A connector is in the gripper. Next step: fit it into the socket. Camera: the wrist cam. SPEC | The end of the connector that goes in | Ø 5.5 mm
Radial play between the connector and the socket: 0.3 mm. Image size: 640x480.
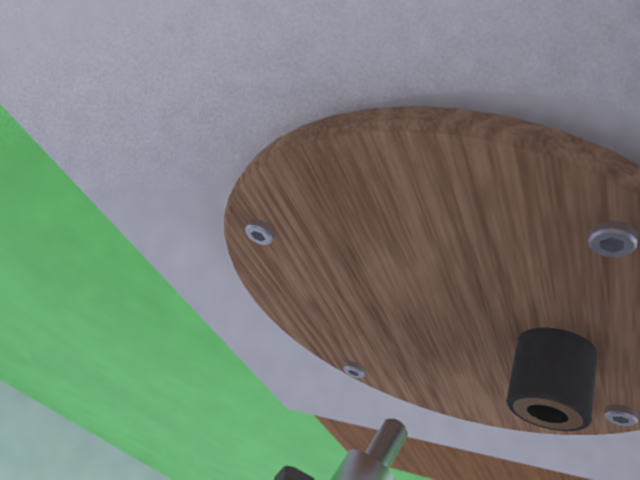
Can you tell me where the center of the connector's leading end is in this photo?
[397, 424]
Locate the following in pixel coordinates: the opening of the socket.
[547, 413]
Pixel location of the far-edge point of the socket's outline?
[543, 420]
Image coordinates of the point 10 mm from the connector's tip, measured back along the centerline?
[374, 465]
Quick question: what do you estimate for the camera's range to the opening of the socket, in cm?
9.6 cm
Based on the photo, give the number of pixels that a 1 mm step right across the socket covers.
7.0
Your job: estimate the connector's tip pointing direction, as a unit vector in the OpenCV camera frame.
[0.55, -0.60, 0.58]
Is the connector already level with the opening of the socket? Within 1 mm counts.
Yes
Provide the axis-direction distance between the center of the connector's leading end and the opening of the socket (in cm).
0.06
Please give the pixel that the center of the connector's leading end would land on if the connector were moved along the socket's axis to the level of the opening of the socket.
[398, 421]
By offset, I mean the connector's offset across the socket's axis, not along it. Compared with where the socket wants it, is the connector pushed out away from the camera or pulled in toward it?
Pushed out
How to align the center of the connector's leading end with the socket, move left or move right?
Right
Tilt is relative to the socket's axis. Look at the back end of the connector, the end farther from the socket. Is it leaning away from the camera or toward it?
Toward it
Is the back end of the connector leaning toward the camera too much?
Yes
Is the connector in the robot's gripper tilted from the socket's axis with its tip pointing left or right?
Right
